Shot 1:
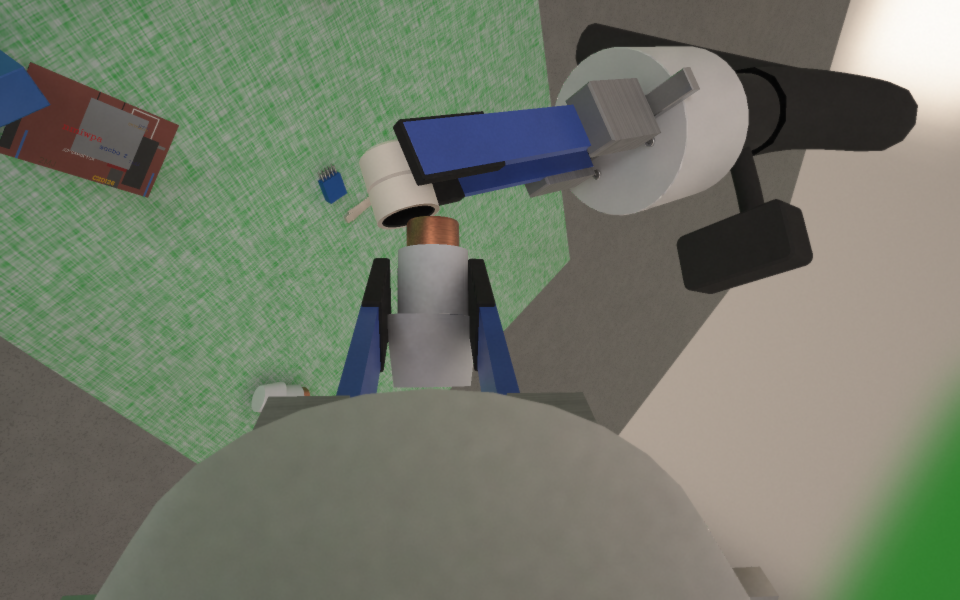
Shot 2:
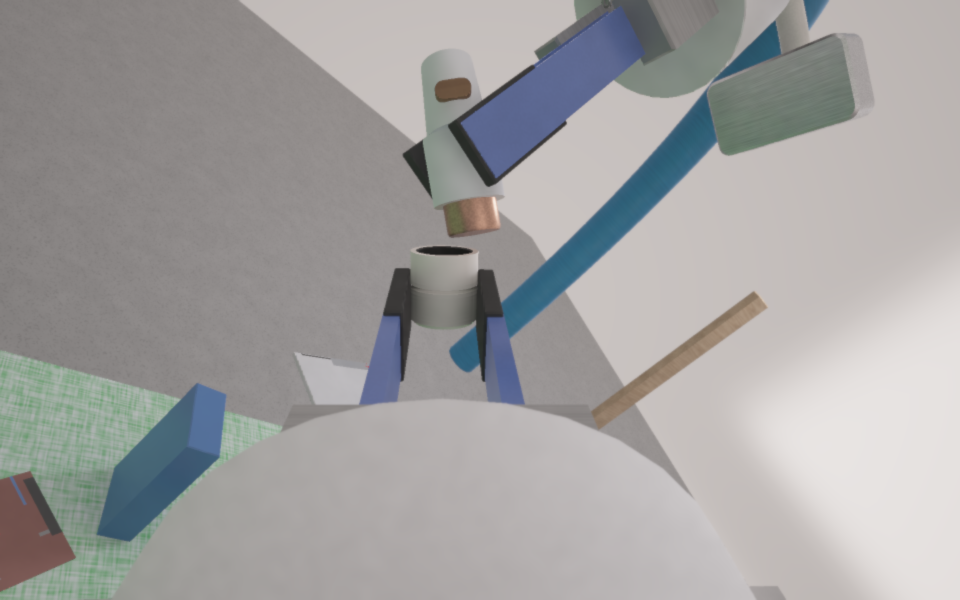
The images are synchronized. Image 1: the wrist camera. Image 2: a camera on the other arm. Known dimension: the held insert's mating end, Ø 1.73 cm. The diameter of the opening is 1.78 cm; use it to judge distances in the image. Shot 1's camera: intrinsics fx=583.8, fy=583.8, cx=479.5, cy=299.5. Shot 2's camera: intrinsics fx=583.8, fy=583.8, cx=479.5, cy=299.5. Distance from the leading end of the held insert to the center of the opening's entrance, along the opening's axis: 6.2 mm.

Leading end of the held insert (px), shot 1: (433, 222)
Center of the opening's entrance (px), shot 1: (408, 216)
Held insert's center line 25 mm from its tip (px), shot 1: (433, 297)
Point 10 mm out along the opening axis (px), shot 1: (417, 244)
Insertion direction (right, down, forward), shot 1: [-0.30, -0.95, 0.13]
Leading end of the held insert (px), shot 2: (474, 233)
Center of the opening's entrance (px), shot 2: (444, 250)
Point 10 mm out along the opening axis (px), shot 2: (444, 219)
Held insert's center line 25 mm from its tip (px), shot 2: (461, 155)
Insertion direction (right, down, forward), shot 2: [-0.03, 0.97, 0.25]
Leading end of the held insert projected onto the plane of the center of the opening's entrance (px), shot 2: (474, 252)
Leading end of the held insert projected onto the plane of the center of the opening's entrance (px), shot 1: (427, 205)

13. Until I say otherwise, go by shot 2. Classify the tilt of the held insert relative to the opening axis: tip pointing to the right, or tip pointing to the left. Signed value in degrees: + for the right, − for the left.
11

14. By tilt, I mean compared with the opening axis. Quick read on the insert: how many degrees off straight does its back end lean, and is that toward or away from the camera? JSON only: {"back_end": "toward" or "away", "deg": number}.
{"back_end": "away", "deg": 13}

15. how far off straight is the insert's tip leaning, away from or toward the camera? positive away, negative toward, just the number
-13°

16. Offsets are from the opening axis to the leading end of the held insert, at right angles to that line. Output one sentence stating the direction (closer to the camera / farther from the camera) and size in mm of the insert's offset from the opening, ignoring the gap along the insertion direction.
The insert is 2 mm closer to the camera.

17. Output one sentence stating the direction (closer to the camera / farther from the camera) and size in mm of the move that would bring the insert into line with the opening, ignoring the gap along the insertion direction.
Move it 2 mm farther from the camera.
